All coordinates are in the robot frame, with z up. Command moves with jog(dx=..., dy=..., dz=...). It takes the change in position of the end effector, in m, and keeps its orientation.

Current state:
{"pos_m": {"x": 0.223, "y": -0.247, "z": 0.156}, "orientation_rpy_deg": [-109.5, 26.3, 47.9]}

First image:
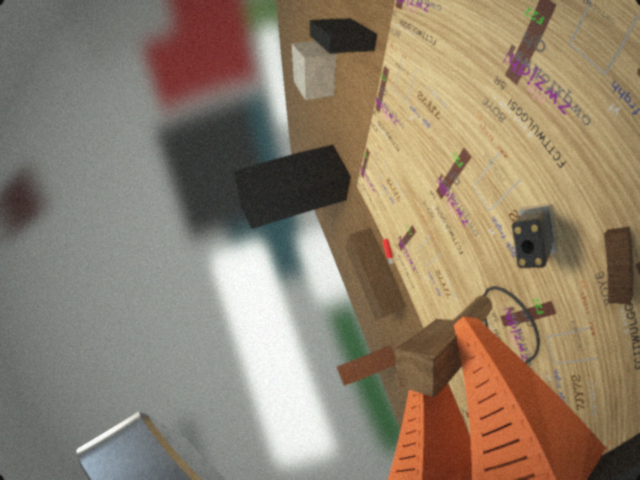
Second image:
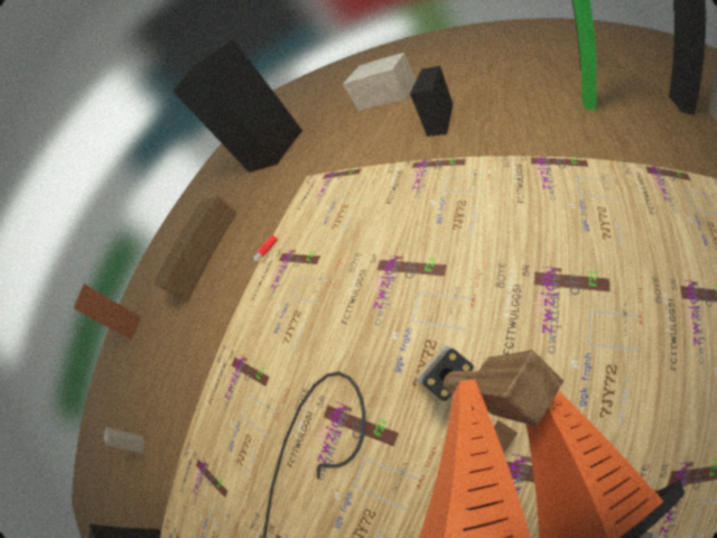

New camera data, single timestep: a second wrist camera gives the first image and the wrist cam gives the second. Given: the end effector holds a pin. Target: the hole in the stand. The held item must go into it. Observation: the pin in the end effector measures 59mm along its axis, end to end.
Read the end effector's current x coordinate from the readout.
0.223

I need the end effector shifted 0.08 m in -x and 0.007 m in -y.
jog(dx=-0.080, dy=-0.007, dz=0.000)
